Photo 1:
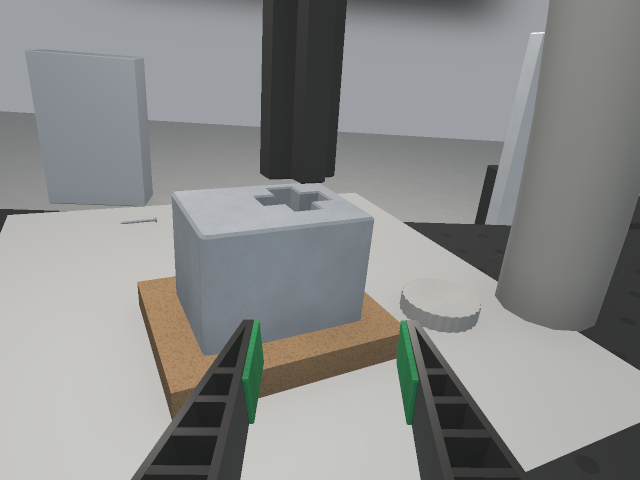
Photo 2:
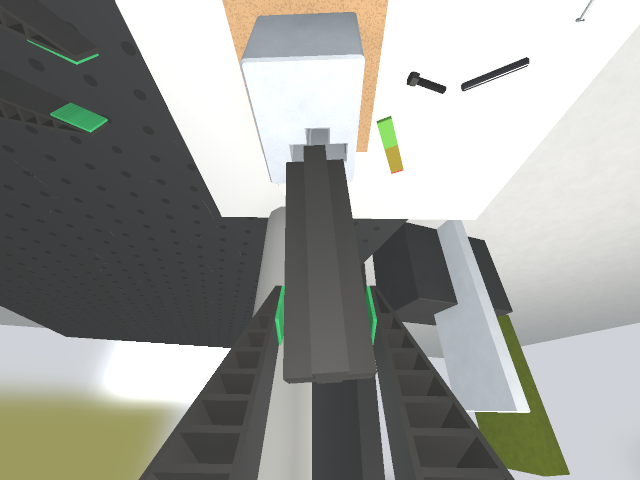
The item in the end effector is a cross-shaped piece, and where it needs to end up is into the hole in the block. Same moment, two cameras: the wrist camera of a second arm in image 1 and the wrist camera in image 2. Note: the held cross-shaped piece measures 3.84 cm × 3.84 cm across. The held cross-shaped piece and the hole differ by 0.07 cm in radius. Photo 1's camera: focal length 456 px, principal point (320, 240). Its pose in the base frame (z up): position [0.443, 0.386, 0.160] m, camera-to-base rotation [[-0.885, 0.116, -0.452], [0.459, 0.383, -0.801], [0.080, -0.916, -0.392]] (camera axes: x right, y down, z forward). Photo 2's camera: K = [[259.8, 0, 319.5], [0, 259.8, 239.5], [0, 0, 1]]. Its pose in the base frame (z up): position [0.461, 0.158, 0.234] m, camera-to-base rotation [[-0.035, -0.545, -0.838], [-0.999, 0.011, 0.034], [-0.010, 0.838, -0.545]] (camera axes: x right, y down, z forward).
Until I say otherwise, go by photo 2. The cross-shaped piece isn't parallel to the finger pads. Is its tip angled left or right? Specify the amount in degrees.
Left, 4 degrees

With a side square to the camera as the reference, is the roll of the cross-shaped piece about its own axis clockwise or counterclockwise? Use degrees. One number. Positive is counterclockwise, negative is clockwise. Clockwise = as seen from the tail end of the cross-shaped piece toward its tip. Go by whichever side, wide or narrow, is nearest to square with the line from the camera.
-1

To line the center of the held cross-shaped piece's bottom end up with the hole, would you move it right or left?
Right

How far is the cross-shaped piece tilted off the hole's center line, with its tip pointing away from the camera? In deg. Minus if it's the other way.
-1

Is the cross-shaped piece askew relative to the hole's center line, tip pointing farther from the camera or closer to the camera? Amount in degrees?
Closer, 1 degree

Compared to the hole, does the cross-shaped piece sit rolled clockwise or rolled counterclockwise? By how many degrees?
Clockwise, 1 degree

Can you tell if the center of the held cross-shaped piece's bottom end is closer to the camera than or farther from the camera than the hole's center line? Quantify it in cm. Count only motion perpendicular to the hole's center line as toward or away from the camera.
Farther, 0.10 cm

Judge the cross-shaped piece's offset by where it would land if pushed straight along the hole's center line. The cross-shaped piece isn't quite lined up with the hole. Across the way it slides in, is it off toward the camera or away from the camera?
away

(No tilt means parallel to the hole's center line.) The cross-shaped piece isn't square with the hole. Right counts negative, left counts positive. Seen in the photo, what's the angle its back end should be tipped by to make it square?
4°

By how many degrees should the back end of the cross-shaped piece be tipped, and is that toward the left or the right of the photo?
4°, toward the left.
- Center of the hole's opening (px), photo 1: (293, 197)
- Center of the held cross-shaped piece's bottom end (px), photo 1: (297, 176)
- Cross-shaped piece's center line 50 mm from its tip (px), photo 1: (301, 79)
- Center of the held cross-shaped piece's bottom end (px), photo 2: (315, 167)
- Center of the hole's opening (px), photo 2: (318, 154)
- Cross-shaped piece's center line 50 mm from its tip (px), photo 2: (319, 226)
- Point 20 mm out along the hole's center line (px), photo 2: (317, 173)
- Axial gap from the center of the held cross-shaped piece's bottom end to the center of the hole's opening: 1.30 cm
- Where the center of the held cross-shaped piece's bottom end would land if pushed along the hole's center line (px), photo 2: (315, 155)
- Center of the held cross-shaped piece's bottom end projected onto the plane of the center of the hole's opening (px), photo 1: (296, 198)

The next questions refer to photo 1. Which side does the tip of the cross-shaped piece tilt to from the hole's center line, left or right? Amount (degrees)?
Right, 1 degree
